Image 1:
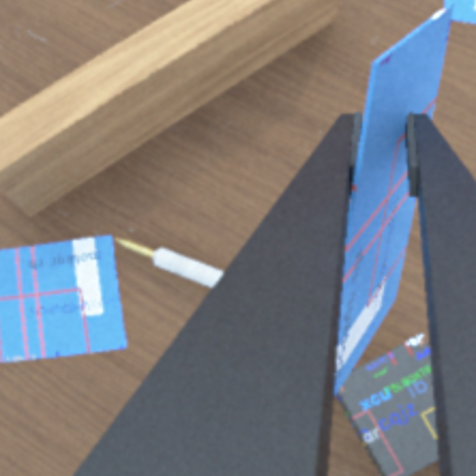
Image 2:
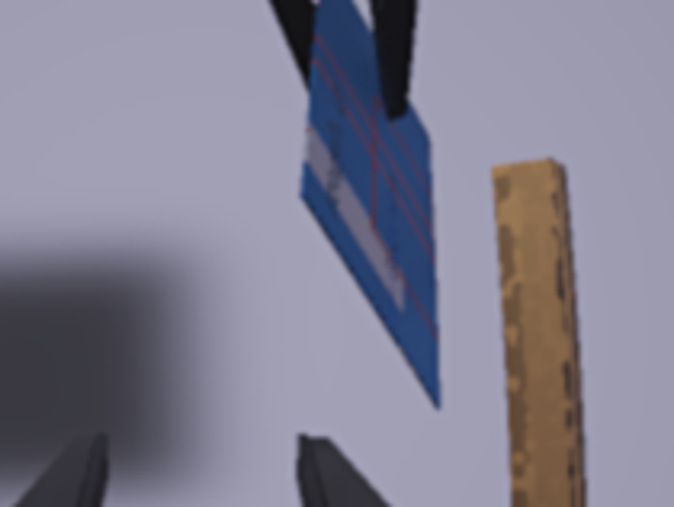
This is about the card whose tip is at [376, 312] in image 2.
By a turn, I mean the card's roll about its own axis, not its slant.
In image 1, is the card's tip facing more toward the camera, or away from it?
away
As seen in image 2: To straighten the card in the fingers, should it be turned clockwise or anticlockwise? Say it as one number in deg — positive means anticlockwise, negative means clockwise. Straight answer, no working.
-19.4
